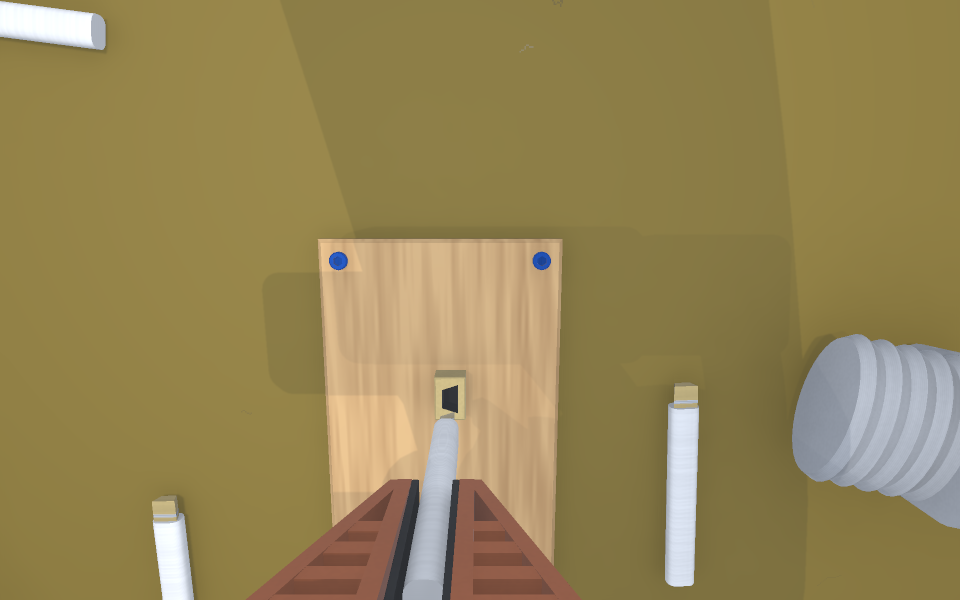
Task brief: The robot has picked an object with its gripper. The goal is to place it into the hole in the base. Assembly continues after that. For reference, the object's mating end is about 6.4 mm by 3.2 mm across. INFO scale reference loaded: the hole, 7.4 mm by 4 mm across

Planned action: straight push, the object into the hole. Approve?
Yes. It's lined up and straight, so push it straight in.

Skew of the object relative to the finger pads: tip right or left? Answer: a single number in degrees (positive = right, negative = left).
0

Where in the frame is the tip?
[447, 424]

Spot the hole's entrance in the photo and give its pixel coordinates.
[449, 399]

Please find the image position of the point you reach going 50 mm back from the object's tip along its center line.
[430, 560]

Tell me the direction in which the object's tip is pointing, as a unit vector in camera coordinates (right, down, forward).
[0.00, -0.18, 0.98]

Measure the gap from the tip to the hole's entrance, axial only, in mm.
17.3 mm

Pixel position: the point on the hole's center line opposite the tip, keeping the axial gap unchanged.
[446, 424]

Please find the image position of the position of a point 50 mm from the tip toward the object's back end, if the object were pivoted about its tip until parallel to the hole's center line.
[429, 560]

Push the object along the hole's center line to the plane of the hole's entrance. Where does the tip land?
[451, 399]

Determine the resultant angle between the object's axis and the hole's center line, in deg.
0 degrees
